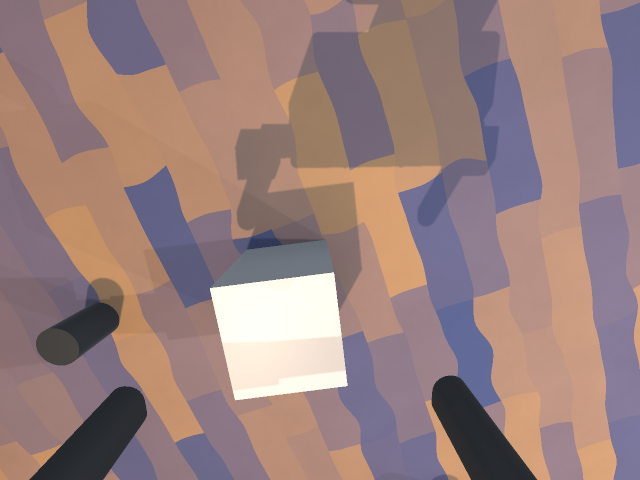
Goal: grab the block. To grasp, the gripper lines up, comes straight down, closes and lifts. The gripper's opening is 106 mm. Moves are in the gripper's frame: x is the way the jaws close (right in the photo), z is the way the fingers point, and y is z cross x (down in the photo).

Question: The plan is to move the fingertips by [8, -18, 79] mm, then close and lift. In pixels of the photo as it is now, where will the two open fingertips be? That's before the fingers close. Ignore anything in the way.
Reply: [229, 281] and [393, 277]

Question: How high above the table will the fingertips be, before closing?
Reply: 22 mm

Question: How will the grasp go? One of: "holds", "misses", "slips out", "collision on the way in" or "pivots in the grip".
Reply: holds

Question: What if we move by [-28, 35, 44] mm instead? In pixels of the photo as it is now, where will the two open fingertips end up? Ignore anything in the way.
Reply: [152, 395] and [343, 388]

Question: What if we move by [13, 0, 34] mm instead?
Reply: [214, 348] and [428, 342]

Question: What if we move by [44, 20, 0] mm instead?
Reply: [270, 443] and [537, 433]

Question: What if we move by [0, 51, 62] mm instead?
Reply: [217, 394] and [384, 388]

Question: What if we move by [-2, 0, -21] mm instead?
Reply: [98, 460] and [452, 446]

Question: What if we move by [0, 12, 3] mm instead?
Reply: [155, 426] and [426, 416]

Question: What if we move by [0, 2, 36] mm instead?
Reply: [190, 349] and [400, 342]
